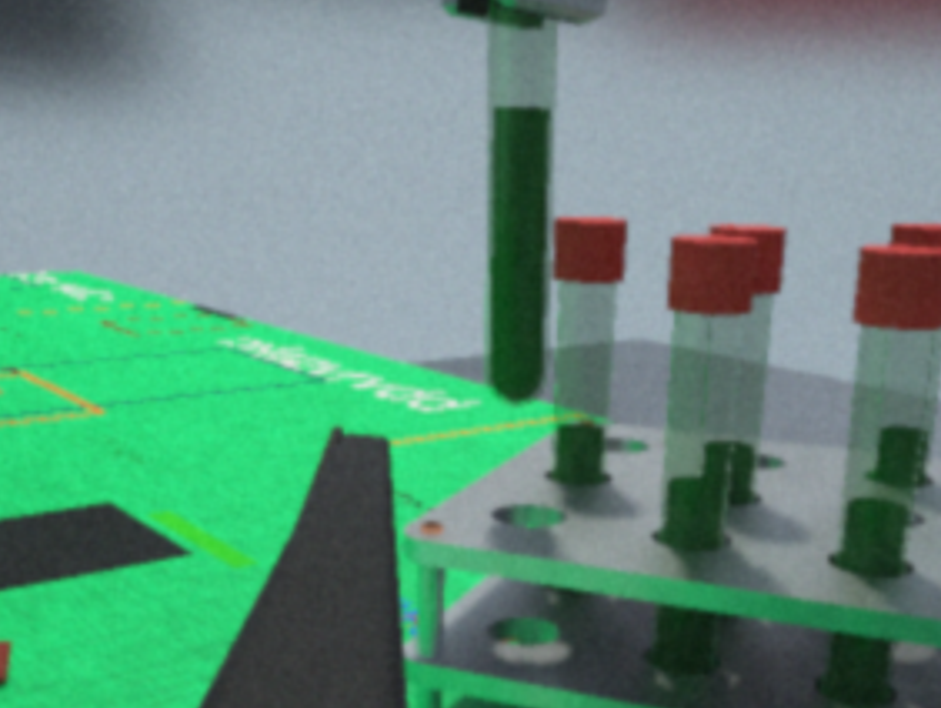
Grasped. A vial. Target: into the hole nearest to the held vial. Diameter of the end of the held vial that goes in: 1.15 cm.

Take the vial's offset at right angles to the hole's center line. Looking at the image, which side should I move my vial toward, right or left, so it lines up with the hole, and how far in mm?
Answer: Right, 3 mm
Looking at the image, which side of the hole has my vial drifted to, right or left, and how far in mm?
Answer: Left, 3 mm
